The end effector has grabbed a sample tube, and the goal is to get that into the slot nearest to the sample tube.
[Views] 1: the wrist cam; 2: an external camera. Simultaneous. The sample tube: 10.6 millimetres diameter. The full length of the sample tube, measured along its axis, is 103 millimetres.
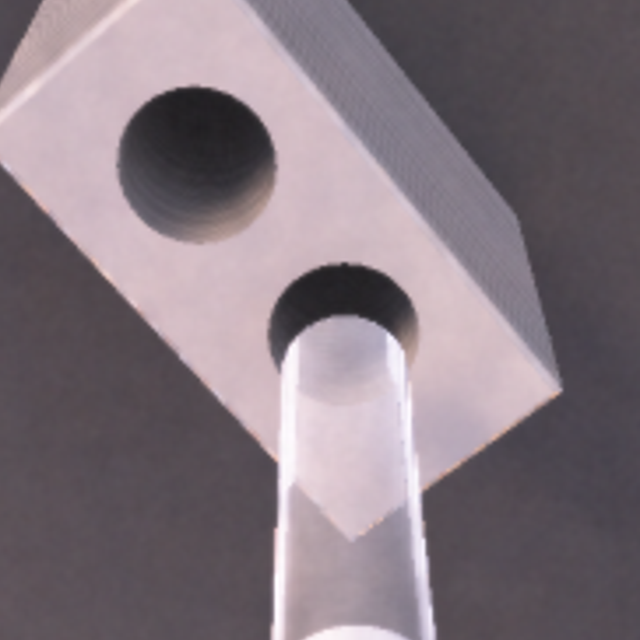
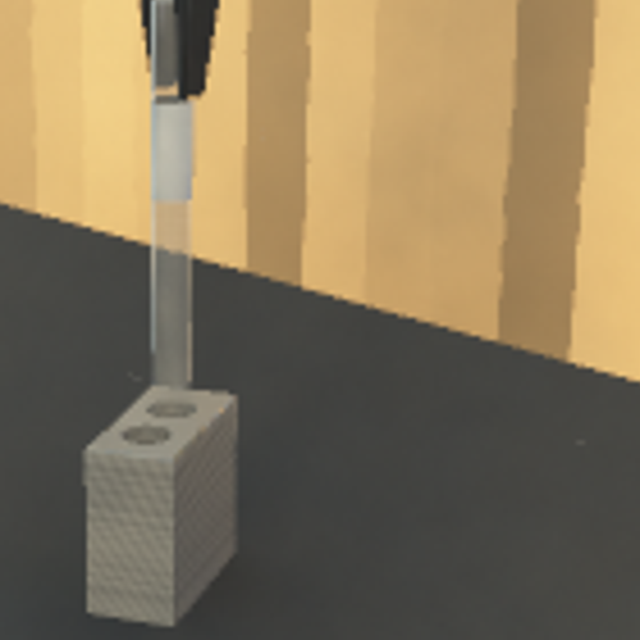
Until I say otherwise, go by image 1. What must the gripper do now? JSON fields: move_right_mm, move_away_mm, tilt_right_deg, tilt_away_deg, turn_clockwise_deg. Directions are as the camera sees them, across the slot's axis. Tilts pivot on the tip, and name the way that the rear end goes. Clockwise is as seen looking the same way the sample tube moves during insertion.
{"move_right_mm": 0.0, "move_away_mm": 0.1, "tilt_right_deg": 0, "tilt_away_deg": 0, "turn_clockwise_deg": 0}
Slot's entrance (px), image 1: [343, 335]
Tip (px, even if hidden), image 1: [344, 370]
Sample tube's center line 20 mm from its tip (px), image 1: [348, 474]
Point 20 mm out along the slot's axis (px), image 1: [346, 431]
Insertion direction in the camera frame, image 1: [0.00, -0.55, 0.84]
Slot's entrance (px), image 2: [172, 409]
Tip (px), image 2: [171, 382]
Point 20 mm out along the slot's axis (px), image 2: [172, 339]
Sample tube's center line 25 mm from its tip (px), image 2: [172, 294]
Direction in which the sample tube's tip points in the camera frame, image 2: [0.05, 0.90, 0.43]
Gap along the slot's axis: 7.9 mm
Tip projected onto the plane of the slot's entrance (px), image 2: [171, 409]
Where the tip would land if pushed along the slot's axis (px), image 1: [343, 334]
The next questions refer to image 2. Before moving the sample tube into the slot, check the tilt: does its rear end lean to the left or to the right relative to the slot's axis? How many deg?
0°
